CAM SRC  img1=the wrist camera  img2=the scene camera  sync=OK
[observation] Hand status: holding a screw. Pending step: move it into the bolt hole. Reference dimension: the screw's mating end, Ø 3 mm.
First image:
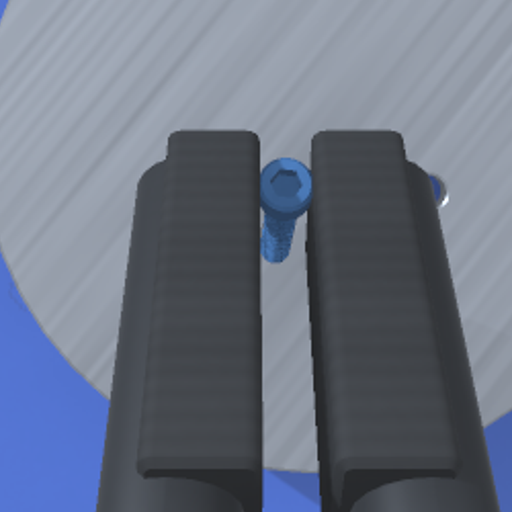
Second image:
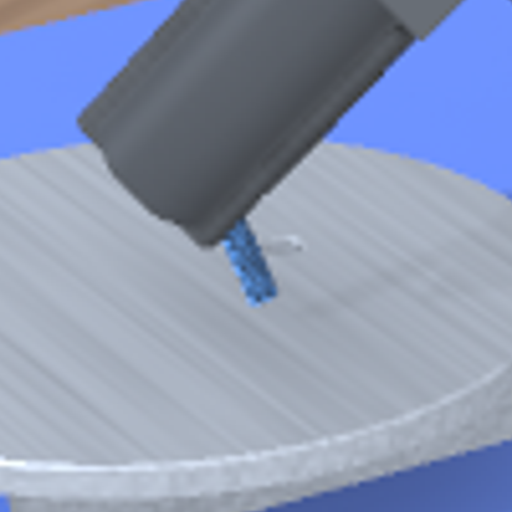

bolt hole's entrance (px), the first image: (429, 192)
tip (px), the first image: (274, 249)
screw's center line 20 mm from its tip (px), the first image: (286, 185)
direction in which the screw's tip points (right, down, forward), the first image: [-0.02, 0.42, 0.91]
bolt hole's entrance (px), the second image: (283, 246)
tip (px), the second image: (264, 298)
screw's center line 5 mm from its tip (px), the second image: (241, 246)
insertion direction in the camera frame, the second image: [0.02, 0.85, 0.53]
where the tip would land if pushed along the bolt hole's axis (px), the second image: (267, 327)
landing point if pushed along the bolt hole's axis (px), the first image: (273, 246)
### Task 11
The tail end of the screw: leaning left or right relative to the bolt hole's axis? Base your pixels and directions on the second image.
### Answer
left
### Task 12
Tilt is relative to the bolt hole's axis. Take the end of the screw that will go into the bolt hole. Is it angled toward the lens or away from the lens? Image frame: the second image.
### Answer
Toward the lens
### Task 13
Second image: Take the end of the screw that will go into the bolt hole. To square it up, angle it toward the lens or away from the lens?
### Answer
Away from the lens
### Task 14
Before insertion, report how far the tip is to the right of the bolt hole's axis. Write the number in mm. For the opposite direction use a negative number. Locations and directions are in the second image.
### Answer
-2
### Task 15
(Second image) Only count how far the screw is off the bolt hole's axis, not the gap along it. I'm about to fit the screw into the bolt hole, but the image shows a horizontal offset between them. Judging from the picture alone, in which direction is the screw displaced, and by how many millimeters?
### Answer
Left, 2 mm.
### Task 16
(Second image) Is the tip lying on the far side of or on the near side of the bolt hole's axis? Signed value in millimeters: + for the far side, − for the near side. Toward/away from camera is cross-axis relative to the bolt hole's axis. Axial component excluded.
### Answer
-17
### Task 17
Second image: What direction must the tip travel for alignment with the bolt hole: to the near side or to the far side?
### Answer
far side
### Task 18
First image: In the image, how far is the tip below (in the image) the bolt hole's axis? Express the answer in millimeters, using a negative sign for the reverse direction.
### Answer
6
